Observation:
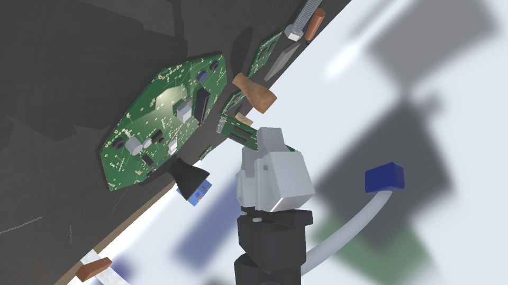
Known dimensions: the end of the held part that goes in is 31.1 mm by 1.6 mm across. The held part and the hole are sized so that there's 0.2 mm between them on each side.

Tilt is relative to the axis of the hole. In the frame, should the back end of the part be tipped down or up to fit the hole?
down
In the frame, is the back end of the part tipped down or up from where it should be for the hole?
up
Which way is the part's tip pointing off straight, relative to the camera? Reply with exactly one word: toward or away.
toward
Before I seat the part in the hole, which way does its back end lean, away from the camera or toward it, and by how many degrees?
Away from the camera, by 6 degrees.
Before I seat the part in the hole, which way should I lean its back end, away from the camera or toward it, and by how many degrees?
Toward the camera, by 6 degrees.
